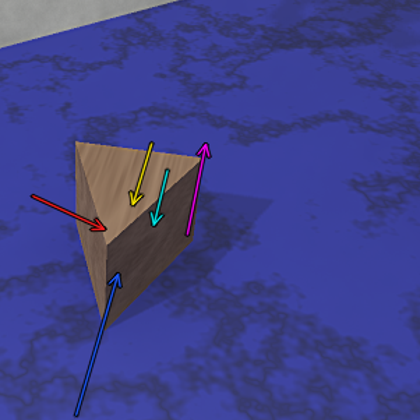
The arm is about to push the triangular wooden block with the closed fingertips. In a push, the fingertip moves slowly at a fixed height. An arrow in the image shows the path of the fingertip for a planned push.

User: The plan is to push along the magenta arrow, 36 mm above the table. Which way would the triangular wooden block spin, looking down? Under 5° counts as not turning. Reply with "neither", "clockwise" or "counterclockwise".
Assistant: counterclockwise

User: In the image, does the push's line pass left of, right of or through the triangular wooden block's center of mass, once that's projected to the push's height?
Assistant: Right of it

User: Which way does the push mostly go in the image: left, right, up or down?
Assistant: up
